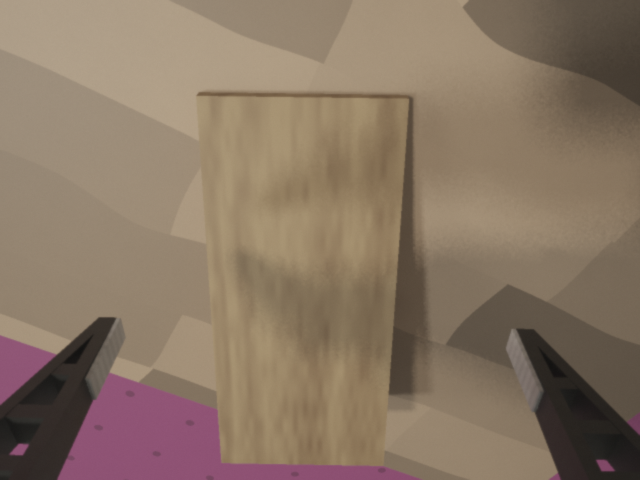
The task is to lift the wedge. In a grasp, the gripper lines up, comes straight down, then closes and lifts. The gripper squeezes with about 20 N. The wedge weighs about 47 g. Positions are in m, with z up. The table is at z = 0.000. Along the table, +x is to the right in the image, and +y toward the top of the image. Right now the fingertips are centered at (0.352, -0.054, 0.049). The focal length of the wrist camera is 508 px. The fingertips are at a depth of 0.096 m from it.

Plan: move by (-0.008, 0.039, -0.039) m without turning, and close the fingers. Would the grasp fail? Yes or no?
Yes

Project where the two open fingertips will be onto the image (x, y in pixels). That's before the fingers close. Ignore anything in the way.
(111, 64) and (454, 74)

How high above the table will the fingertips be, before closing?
0.009 m

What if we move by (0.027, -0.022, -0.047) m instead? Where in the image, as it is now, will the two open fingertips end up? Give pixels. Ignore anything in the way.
(285, 273) and (536, 280)

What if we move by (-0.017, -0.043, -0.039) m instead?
(140, 345) and (384, 352)

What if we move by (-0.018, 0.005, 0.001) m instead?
(19, 310) and (418, 321)
